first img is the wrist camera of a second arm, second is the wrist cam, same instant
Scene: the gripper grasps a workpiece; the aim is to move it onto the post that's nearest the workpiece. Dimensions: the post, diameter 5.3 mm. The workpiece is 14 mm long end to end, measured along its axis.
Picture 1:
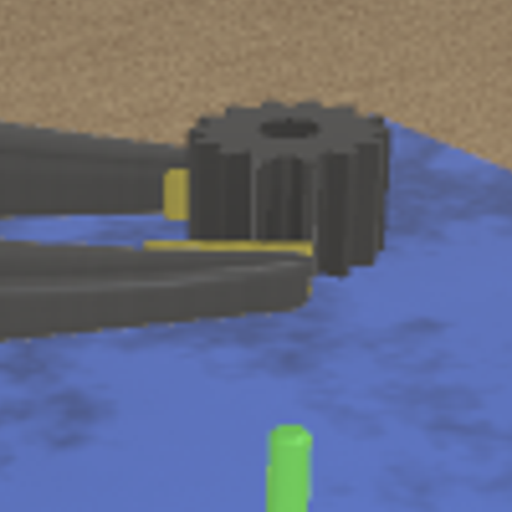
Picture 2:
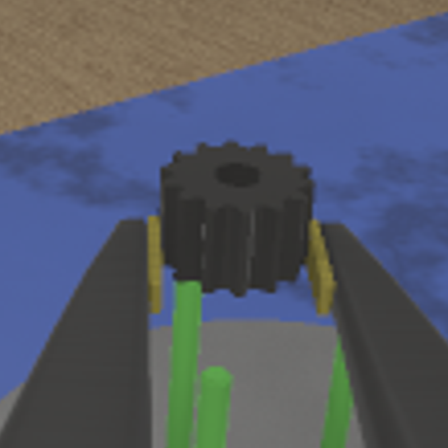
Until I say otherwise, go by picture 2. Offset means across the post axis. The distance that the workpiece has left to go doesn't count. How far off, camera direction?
1 mm too close to the camera.
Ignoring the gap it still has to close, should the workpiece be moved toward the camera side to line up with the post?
No
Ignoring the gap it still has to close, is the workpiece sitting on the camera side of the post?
Yes
